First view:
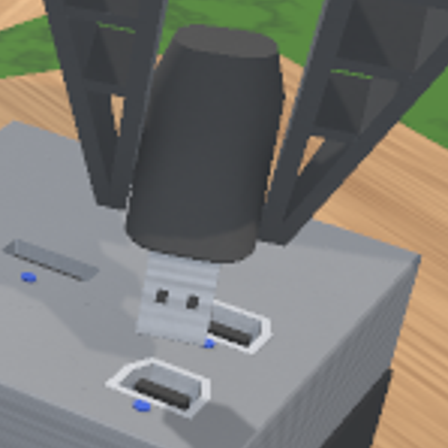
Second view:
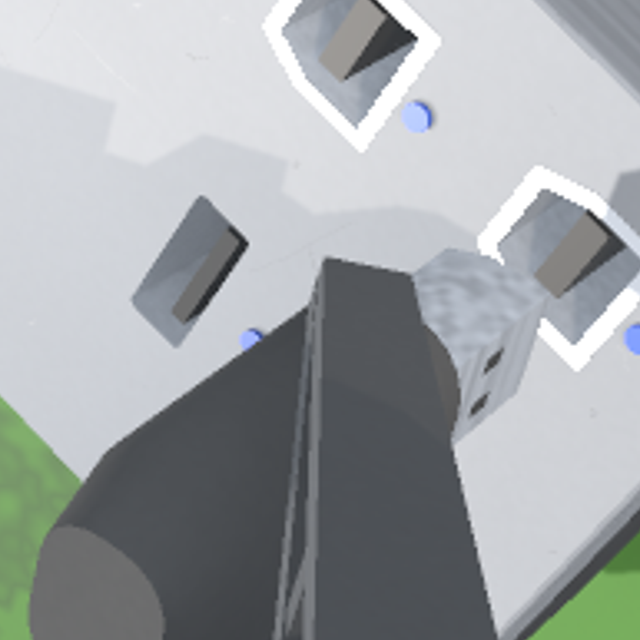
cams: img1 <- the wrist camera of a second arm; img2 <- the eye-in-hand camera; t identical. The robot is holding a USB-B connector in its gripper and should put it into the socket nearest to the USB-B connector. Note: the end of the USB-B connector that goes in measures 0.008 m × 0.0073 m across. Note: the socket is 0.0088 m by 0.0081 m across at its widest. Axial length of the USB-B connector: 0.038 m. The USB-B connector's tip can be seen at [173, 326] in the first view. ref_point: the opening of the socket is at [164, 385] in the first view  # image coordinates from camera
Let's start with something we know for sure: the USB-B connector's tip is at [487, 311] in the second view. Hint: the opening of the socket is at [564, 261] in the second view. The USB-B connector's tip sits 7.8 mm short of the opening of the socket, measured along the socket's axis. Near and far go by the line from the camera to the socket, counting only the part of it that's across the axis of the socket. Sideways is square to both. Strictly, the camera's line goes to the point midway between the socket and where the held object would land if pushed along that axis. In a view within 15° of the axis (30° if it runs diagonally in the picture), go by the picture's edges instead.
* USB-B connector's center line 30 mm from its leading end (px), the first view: [214, 101]
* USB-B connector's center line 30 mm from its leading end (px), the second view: [184, 550]
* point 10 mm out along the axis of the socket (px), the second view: [479, 323]
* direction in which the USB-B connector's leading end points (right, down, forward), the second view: [0.57, -0.43, 0.70]
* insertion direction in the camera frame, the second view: [0.57, -0.39, 0.72]
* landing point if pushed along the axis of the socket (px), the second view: [553, 262]
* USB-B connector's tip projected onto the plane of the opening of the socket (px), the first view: [160, 381]
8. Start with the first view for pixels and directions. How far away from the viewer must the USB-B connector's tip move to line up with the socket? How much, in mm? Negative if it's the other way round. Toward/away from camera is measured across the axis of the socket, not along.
-0.7
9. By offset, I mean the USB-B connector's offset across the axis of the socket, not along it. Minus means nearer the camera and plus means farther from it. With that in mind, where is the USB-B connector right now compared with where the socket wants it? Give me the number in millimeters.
+0.7 mm
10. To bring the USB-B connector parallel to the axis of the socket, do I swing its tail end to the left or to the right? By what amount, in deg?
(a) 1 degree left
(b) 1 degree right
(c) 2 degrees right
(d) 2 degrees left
c
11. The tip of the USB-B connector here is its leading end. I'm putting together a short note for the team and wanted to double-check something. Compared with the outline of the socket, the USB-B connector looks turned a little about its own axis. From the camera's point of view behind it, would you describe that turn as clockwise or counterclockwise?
Counterclockwise
